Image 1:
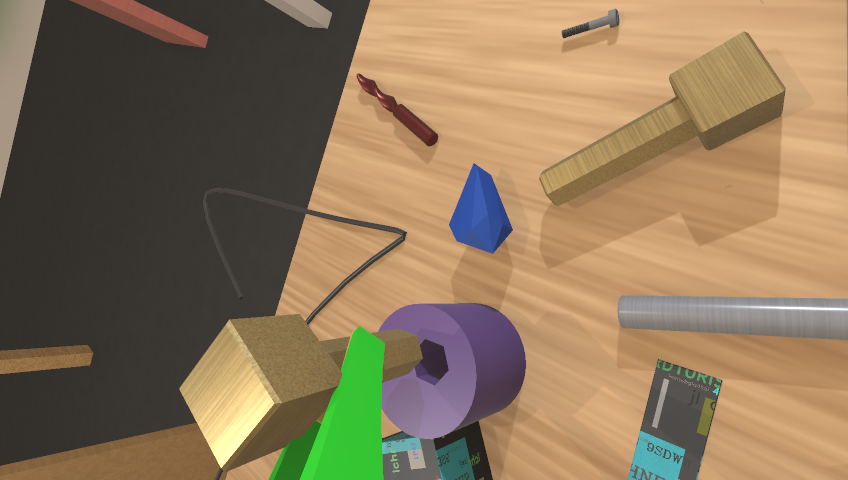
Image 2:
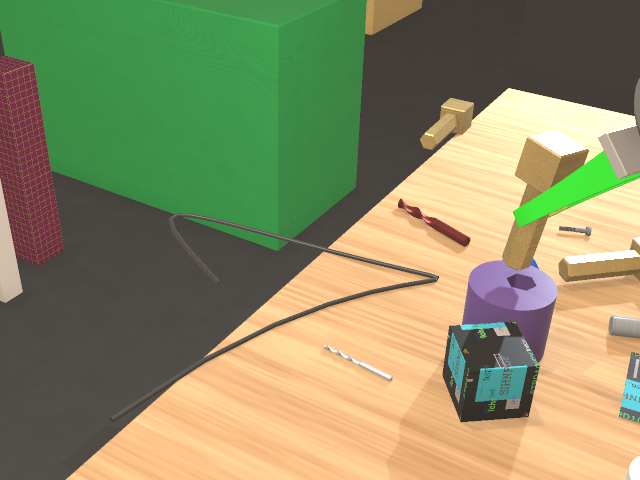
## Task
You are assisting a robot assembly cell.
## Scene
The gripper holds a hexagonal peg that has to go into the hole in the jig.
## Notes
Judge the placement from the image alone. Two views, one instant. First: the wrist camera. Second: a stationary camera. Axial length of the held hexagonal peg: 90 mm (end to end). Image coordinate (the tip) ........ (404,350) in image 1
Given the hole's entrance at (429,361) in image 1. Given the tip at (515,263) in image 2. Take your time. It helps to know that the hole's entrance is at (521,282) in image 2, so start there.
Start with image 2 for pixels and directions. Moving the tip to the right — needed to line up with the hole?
Yes
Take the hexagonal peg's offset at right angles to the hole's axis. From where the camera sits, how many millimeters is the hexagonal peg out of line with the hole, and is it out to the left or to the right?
6.2 mm, to the left
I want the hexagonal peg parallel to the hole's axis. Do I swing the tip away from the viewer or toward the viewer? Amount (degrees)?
0 degrees
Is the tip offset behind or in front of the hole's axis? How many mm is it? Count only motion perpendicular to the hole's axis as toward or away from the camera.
Behind, 4.4 mm
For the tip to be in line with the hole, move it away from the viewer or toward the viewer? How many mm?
Toward, 4.4 mm
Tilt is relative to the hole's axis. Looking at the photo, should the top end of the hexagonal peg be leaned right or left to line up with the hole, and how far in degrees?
Left, 8°
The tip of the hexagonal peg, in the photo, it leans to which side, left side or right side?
left
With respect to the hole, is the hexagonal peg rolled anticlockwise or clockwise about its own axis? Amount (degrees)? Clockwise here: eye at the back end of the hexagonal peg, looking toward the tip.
0 degrees
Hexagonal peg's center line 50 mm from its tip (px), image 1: (327,369)
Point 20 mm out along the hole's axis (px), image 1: (401,367)
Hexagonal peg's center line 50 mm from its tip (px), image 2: (538,199)
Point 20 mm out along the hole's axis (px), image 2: (526,256)
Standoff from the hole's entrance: 10.6 mm
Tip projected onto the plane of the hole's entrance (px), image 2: (512,276)
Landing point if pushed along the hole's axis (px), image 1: (419,348)
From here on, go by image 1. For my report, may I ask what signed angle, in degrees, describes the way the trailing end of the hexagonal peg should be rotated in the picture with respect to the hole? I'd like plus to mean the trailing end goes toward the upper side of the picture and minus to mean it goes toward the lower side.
+3°
